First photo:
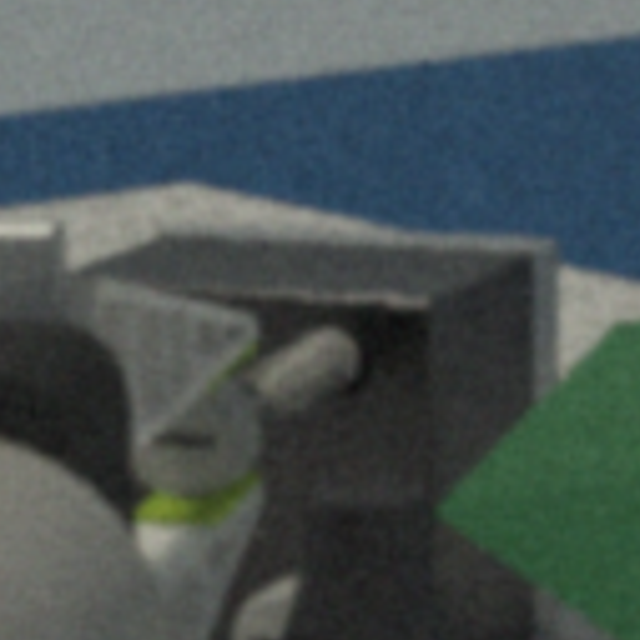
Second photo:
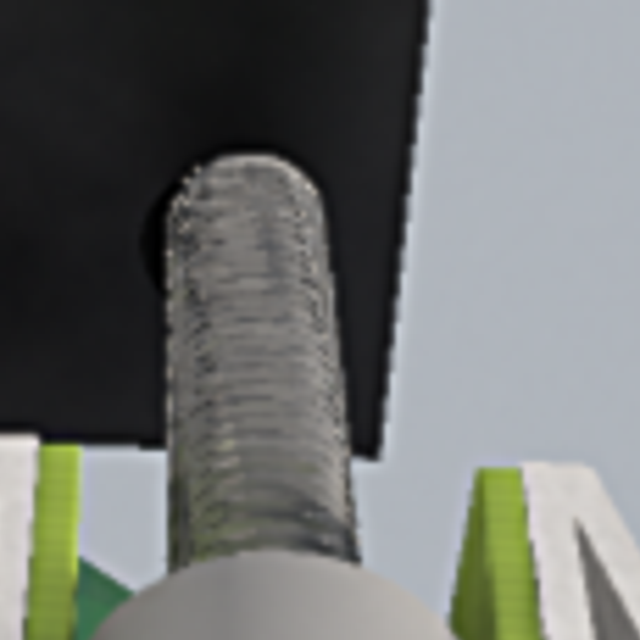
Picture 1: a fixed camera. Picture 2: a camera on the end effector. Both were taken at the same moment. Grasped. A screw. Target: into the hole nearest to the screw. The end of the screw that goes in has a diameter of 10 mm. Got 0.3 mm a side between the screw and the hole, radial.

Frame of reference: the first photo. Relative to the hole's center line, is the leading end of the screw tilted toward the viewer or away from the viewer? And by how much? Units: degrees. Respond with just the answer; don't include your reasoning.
3° away
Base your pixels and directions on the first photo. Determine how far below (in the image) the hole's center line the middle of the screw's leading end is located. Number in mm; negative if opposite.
-2.1
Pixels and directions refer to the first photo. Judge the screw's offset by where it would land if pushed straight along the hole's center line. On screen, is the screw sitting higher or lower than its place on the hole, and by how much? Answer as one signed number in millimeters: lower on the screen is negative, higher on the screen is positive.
+2.1 mm
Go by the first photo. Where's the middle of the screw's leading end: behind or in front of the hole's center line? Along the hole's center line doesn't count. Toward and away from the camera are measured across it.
behind
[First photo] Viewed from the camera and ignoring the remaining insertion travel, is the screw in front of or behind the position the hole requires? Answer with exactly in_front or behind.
behind
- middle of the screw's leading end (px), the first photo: (331, 357)
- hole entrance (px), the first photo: (343, 366)
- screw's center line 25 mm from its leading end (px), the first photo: (271, 389)
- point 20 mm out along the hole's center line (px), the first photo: (289, 391)
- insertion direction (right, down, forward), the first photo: [0.48, -0.29, 0.83]
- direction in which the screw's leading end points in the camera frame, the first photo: [0.43, -0.29, 0.85]
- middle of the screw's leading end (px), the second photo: (246, 220)
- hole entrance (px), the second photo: (221, 243)
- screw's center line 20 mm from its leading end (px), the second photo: (254, 378)
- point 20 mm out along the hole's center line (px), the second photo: (227, 384)
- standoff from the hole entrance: 0.4 mm
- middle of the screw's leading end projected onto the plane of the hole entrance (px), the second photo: (245, 217)
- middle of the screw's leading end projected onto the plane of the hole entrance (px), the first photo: (332, 356)
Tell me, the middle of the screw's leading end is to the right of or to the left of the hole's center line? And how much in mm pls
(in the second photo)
1.7 mm right
